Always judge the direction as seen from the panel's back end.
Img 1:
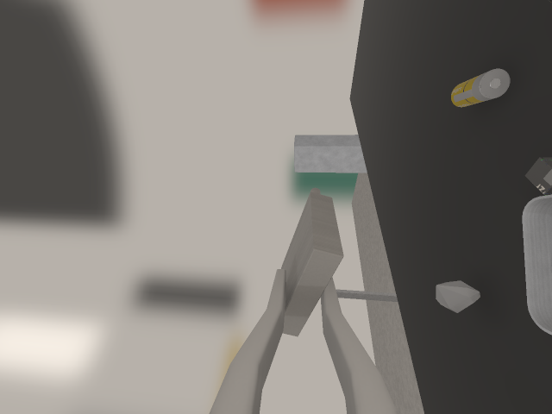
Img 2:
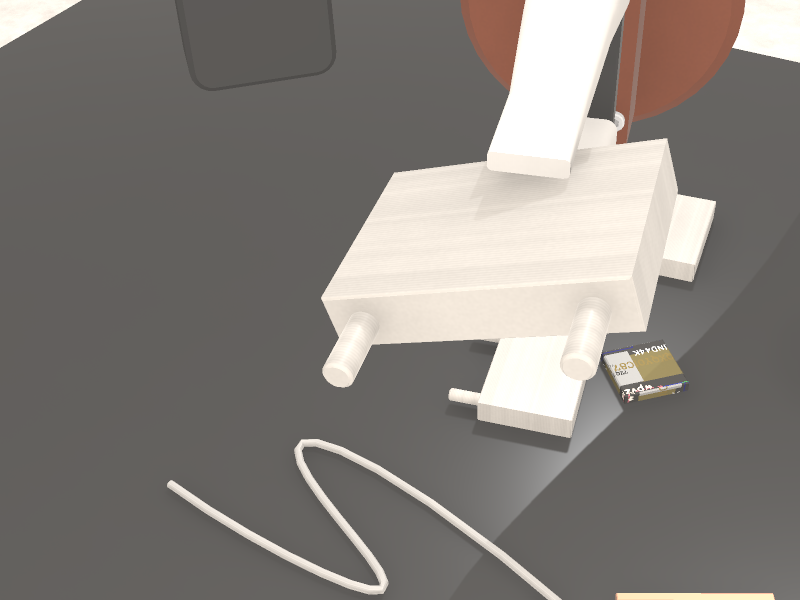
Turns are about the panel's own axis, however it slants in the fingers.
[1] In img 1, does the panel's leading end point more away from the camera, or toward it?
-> away

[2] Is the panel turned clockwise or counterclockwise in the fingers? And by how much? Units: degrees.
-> clockwise, 17°

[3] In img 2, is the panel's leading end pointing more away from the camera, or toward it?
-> toward
